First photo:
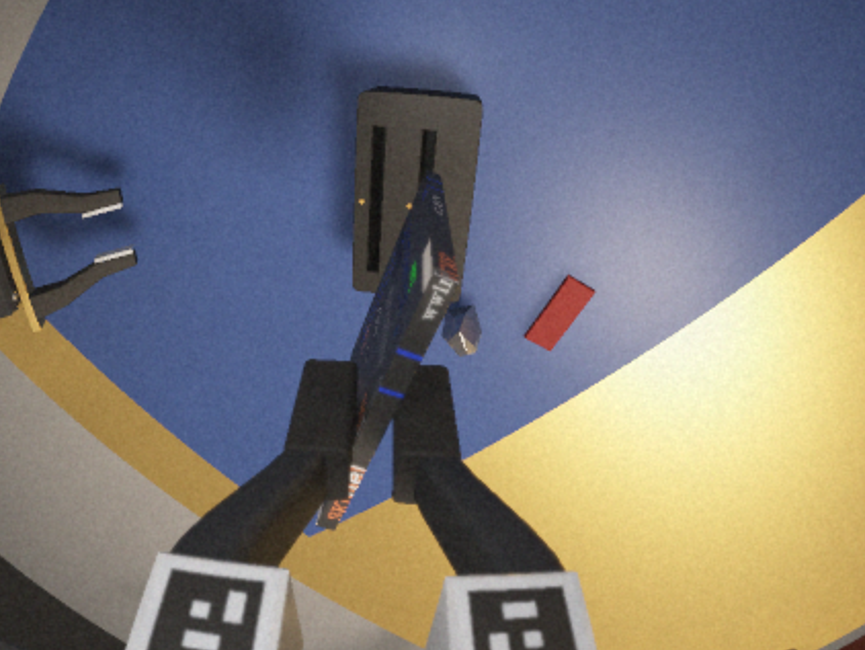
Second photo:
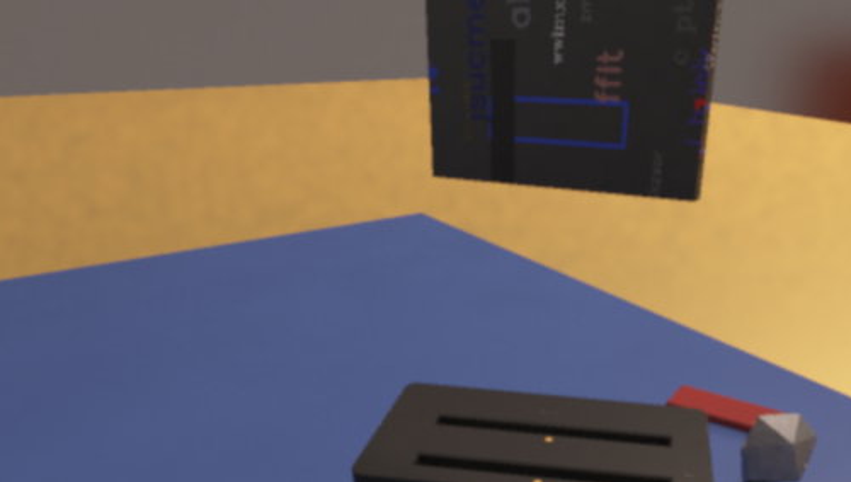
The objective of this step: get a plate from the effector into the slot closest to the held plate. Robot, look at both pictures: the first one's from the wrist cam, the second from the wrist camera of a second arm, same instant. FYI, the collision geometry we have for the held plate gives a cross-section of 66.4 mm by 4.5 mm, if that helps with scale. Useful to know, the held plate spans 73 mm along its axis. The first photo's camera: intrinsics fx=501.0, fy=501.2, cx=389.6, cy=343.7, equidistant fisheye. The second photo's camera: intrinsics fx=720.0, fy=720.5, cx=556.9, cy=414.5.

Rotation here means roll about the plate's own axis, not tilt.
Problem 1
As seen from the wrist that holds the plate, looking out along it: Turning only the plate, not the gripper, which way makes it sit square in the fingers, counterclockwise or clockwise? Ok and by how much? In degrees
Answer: 17.4° counterclockwise
